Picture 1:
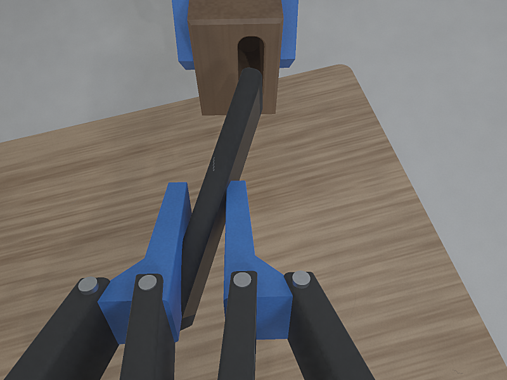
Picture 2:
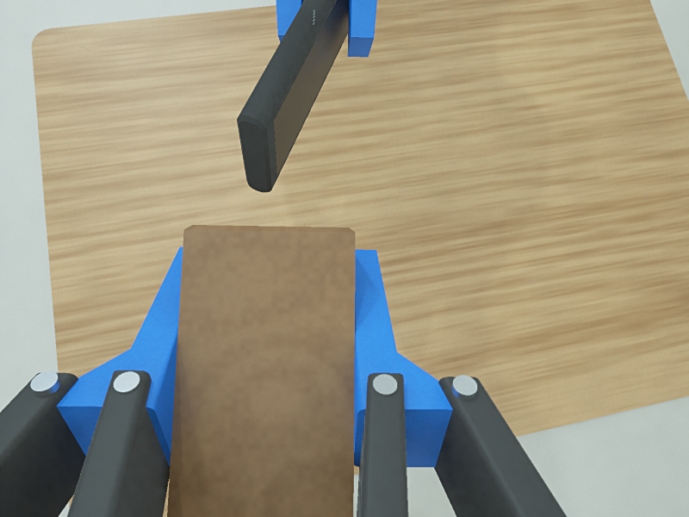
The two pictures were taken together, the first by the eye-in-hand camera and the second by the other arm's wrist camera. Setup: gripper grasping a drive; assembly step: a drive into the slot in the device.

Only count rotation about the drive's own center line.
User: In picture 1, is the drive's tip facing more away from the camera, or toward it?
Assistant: away

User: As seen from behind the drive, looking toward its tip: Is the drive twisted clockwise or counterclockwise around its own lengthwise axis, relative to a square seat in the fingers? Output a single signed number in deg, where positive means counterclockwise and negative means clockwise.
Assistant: 3

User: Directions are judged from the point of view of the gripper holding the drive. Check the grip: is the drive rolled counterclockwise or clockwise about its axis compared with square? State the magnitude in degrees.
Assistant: 3° counterclockwise

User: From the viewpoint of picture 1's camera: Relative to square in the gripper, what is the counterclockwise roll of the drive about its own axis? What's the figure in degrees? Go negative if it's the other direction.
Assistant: 3
